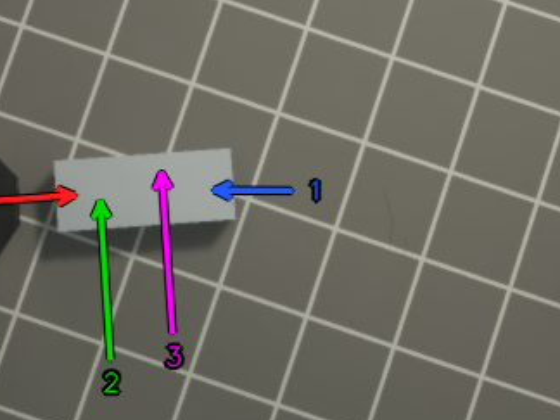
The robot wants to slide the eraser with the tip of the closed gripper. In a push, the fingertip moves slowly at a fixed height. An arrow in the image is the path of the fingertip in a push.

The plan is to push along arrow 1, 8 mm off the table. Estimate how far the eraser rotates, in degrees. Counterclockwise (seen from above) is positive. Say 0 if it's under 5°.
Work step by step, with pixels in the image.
The push goes from [290, 190] to [215, 190].
In the image, it goes mostly left.
The center of mass is at [146, 189].
The push's line passes through the center of mass.
Pushing left, through the center of mass, slides it with almost no turn.
Answer: 0
